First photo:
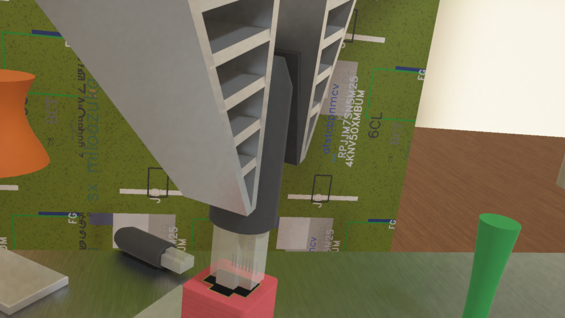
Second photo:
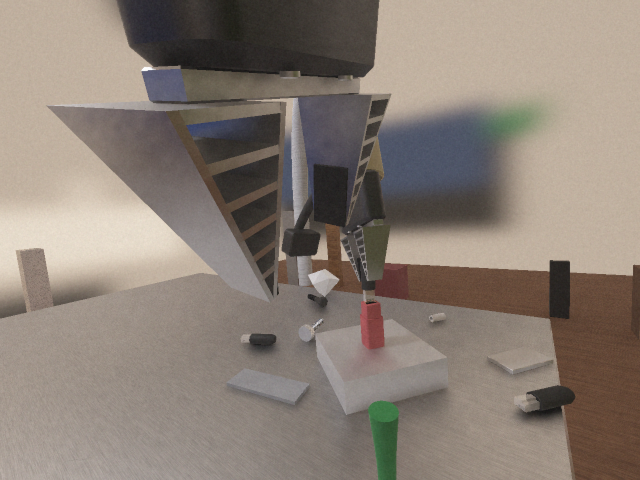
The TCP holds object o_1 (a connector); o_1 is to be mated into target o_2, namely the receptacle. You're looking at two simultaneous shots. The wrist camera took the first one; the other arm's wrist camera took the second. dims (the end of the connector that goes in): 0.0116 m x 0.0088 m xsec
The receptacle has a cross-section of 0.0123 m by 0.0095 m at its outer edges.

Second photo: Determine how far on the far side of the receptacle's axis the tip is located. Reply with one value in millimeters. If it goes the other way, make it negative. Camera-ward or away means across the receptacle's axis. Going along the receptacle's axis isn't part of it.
-0.5
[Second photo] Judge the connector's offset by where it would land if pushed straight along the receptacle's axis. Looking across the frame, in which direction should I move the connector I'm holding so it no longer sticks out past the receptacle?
To the right.
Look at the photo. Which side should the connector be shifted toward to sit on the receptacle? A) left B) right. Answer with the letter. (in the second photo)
B
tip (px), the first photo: (236, 277)
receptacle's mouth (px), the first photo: (231, 282)
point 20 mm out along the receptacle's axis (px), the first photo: (238, 208)
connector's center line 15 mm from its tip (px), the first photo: (242, 221)
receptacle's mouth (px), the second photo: (370, 302)
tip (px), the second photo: (369, 301)
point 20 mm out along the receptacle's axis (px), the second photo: (369, 286)
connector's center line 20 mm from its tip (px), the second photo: (368, 284)
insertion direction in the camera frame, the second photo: [0.08, 0.99, 0.10]
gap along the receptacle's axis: 1.9 mm
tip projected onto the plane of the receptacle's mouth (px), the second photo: (369, 302)
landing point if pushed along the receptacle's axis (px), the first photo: (236, 284)
